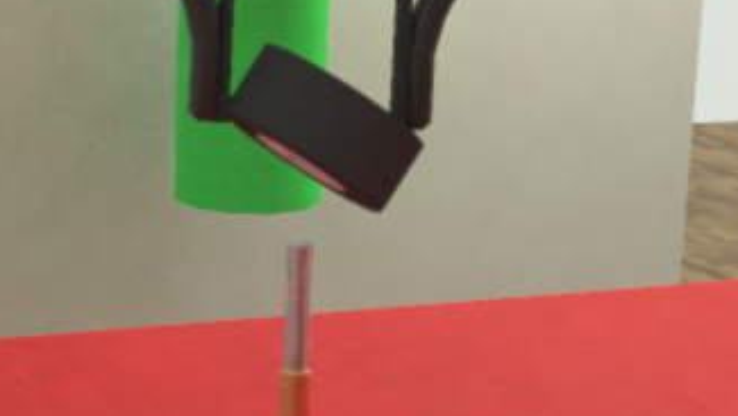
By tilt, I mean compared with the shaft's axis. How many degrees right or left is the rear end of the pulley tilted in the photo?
30° right.
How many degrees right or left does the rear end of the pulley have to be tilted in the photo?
30° left.
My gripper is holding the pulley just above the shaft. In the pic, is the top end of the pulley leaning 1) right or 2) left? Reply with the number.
1
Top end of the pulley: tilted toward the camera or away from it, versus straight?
Away
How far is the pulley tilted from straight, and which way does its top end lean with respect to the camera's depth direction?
17 degrees, top end away from the camera
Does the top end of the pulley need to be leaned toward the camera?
Yes
